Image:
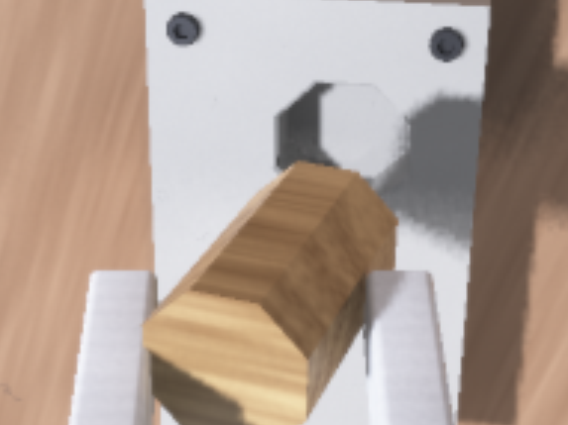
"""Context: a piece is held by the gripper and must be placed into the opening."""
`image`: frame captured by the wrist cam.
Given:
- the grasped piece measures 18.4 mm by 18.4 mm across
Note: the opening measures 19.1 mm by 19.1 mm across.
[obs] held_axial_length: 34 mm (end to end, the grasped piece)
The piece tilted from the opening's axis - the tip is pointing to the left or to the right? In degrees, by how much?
11.2° right

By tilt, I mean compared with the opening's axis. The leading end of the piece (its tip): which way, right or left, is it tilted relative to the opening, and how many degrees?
Right, 11.2°

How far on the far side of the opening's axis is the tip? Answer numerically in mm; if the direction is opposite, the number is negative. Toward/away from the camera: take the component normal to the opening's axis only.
-2.6

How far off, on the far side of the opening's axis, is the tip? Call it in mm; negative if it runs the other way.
-2.6

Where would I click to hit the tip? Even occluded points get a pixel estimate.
(324, 233)

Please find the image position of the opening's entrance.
(342, 147)

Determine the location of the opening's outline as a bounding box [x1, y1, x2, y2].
[276, 84, 410, 208]

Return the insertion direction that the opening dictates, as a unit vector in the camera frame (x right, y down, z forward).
[0.16, -0.46, 0.87]

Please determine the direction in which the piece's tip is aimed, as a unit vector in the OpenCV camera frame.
[0.35, -0.43, 0.83]

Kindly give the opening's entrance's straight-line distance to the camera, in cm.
20.4 cm

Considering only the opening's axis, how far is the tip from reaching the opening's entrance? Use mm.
31.1 mm

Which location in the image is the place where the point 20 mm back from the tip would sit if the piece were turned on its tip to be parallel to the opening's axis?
(303, 316)

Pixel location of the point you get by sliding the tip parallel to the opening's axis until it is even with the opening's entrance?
(350, 132)

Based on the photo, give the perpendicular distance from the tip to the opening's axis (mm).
2.7
